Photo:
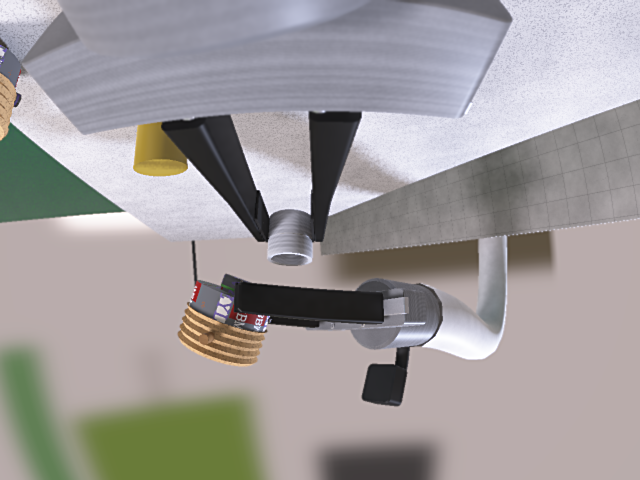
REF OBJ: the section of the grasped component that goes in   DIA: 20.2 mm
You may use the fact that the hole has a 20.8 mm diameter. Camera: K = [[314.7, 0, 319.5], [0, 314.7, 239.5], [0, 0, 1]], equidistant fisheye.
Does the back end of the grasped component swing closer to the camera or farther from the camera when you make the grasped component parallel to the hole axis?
Closer
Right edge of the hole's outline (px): (307, 260)

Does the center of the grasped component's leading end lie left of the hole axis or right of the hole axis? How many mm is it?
Left, 29 mm
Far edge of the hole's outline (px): (288, 264)
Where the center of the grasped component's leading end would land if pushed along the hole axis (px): (241, 265)
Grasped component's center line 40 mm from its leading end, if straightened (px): (236, 344)
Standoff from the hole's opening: 8 mm

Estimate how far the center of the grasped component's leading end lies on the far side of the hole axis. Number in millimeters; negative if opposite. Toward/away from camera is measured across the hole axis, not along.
+18

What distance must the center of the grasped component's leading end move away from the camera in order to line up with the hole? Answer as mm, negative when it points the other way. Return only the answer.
-18
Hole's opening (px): (289, 259)

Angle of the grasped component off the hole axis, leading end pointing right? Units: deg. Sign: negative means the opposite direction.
+16.4

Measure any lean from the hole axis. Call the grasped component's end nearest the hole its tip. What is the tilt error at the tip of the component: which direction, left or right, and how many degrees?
Right, 16.4°
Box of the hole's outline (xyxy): [271, 254, 307, 264]
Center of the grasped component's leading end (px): (240, 278)
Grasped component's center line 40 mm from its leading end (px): (219, 339)
